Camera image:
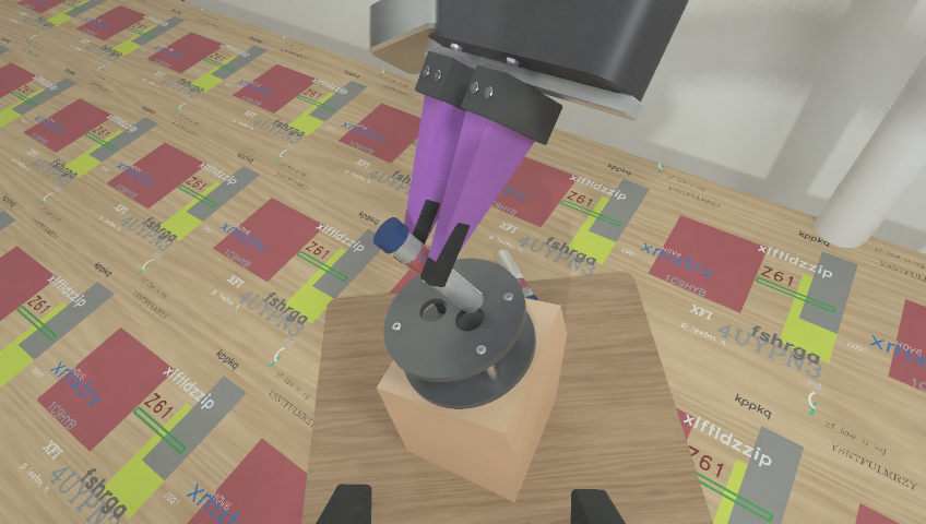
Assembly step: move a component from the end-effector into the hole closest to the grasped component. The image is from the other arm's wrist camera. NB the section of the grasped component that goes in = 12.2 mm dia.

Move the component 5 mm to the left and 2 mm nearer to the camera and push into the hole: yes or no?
No. Swing the component's back end 21 deg to the right and 8 deg nearer to the camera, pivoting on its tip. Then make that move, and guide it straight in.
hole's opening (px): [469, 318]
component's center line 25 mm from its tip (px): [441, 276]
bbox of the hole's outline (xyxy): [455, 306, 484, 331]
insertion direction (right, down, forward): [0.28, 0.65, 0.71]
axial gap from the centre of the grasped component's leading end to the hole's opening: 6 mm
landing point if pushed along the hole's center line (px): [477, 310]
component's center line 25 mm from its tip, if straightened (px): [460, 269]
